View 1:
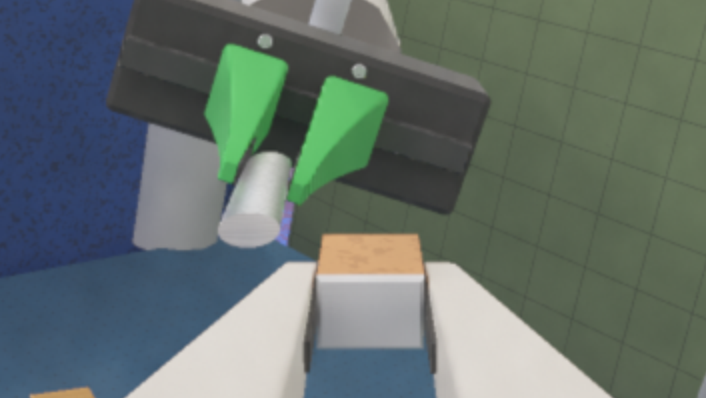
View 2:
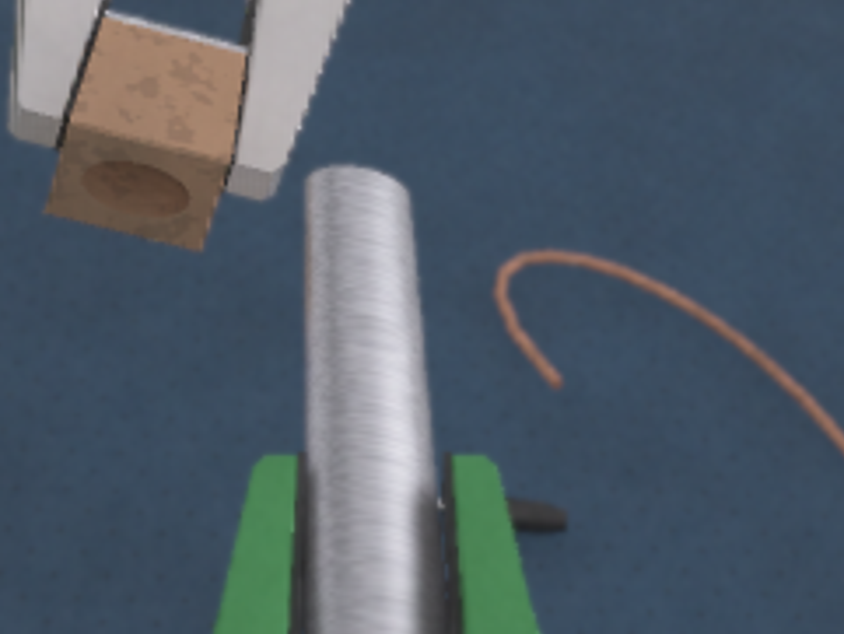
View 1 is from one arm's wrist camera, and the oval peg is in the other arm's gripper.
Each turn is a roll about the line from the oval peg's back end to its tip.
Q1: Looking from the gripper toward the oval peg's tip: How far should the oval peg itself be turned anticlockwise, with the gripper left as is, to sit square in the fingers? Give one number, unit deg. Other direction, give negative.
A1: +20

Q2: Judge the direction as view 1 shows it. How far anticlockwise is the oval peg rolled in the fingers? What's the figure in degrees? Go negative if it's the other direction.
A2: +20

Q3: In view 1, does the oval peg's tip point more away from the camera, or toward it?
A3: toward
